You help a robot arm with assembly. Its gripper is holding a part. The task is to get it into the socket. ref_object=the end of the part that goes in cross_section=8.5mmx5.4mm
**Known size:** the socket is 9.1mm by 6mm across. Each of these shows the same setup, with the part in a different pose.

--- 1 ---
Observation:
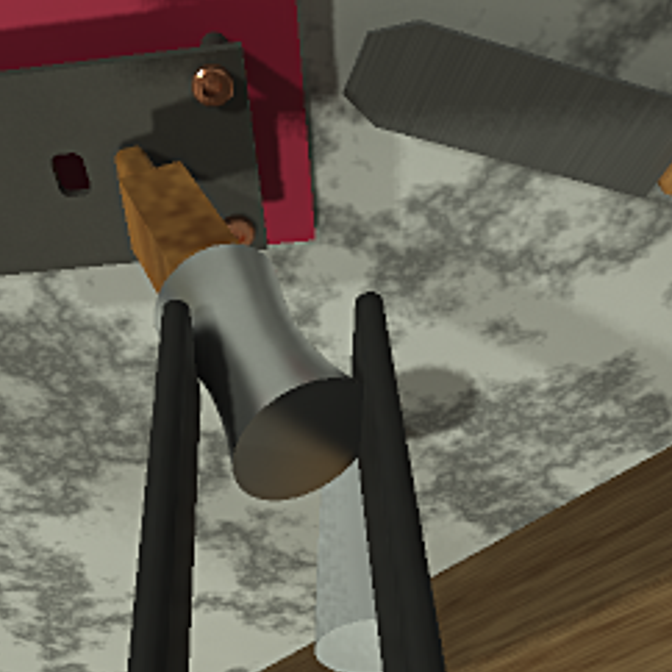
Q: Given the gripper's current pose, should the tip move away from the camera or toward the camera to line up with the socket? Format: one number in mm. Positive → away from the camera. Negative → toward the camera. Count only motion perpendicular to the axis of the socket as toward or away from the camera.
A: 5.7
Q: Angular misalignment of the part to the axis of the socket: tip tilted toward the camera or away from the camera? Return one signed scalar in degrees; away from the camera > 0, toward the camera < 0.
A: 9.6
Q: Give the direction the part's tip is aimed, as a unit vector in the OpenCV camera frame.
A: [-0.39, -0.62, 0.68]

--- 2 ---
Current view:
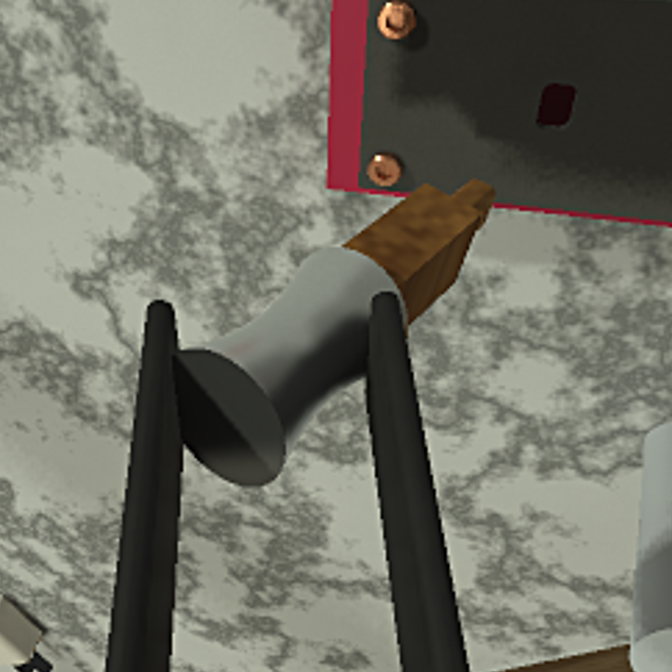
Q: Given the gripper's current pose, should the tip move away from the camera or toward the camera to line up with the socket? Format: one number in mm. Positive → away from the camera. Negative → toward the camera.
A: -6.4
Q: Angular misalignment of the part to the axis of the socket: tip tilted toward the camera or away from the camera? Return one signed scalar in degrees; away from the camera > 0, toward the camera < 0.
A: 6.4
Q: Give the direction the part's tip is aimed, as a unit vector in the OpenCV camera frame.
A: [0.61, -0.49, 0.62]

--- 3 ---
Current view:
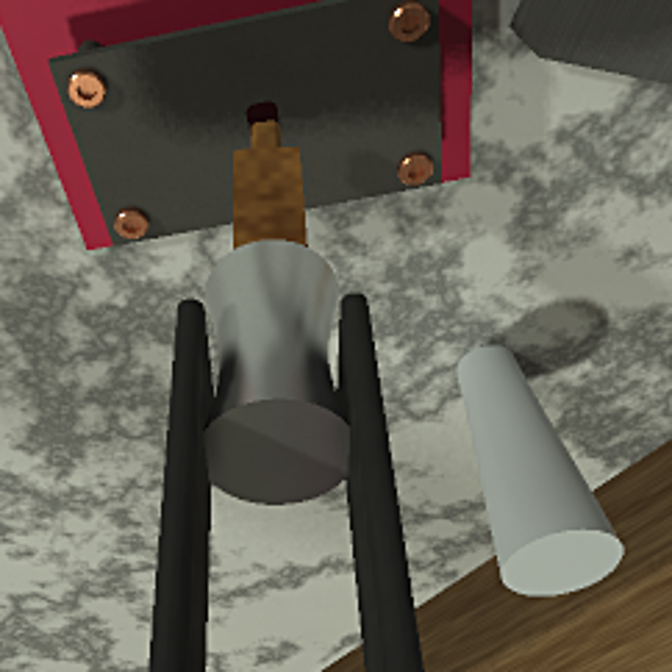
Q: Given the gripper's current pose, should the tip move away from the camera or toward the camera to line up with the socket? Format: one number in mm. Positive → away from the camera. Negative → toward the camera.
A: 3.2
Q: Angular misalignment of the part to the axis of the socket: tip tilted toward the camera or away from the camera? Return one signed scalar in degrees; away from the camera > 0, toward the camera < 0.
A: -0.4
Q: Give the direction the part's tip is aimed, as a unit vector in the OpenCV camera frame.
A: [0.00, -0.71, 0.70]

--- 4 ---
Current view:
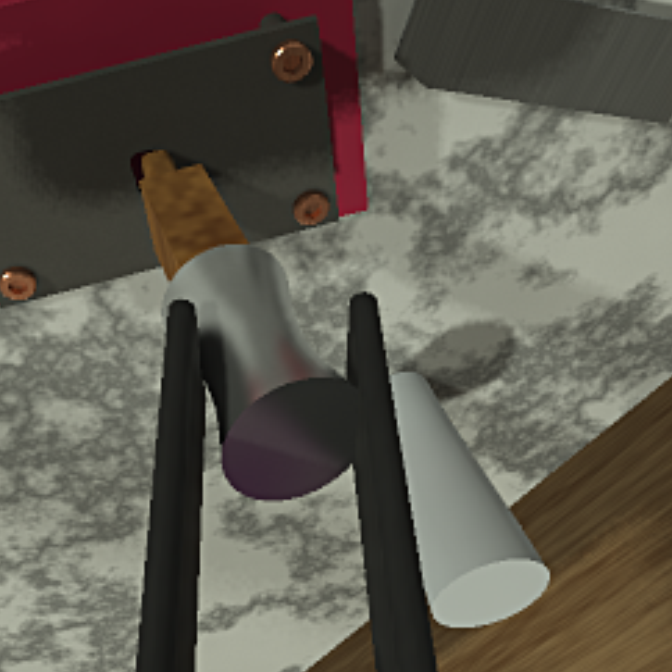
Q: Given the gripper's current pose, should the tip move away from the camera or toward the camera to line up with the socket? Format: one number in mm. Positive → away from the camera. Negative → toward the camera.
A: 0.4
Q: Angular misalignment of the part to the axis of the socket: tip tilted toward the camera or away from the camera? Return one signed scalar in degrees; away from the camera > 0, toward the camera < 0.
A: 2.0
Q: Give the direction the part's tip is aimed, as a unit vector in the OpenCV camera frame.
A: [-0.31, -0.62, 0.72]

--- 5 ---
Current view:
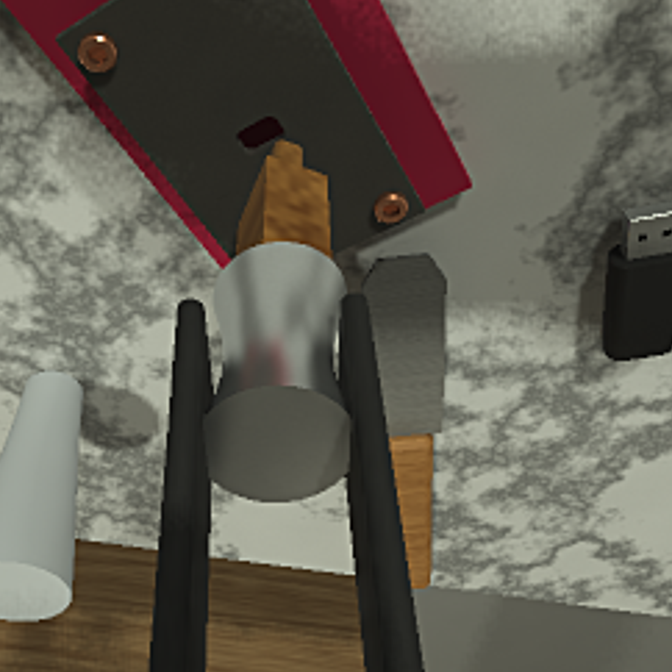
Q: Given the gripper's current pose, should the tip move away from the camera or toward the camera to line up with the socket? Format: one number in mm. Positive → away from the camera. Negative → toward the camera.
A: 2.3
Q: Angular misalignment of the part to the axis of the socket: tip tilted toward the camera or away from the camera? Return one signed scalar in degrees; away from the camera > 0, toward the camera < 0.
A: 4.6
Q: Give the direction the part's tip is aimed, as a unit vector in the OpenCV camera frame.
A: [0.05, -0.66, 0.75]

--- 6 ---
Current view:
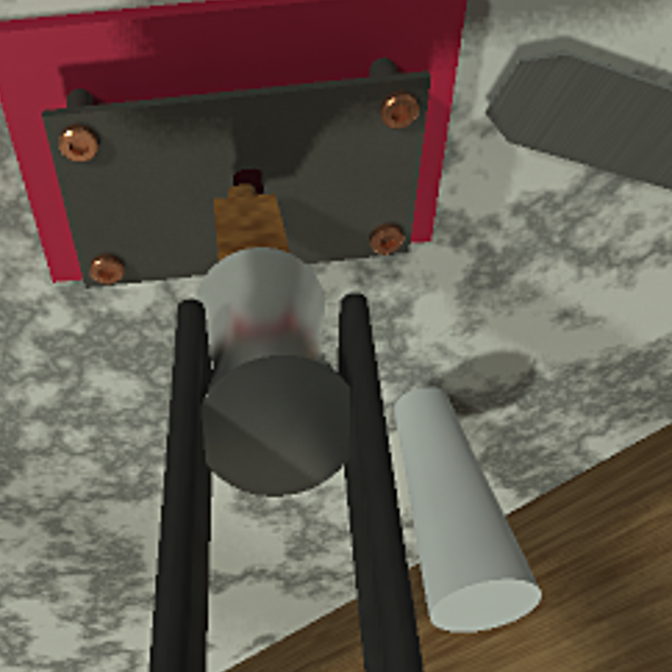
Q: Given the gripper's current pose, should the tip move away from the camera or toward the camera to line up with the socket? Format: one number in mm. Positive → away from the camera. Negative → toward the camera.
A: 1.7
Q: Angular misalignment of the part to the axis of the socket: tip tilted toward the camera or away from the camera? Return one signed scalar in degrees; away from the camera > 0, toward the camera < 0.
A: 16.3
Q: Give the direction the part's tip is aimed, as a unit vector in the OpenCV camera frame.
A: [-0.06, -0.52, 0.85]

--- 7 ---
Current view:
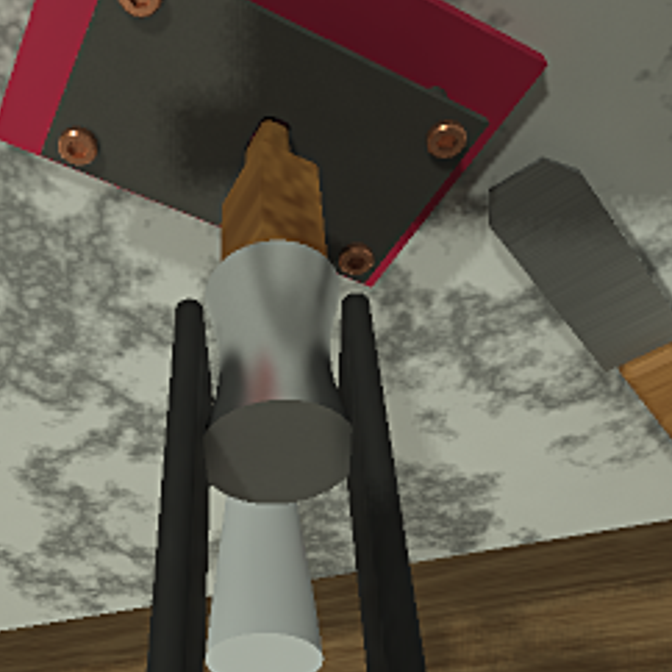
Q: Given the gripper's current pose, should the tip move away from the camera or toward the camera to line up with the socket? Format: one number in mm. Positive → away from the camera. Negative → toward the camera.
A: 0.2
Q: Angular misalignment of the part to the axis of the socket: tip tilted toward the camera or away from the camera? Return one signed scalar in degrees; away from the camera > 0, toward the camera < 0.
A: 0.1
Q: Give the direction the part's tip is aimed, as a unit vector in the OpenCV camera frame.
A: [0.00, -0.71, 0.70]

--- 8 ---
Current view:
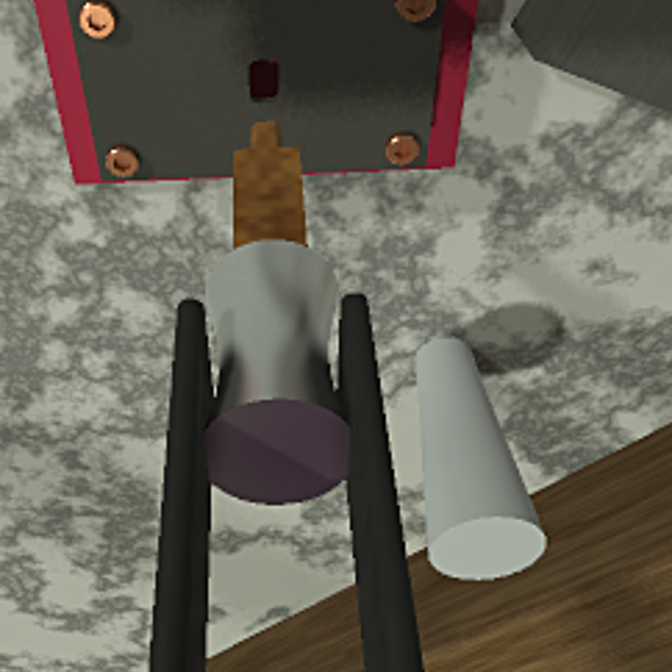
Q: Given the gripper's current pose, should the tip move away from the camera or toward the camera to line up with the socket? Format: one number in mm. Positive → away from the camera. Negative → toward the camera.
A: 0.0
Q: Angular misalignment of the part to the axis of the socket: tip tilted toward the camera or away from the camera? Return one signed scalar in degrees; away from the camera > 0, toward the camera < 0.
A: 0.0
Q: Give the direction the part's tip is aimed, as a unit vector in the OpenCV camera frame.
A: [0.00, -0.71, 0.70]
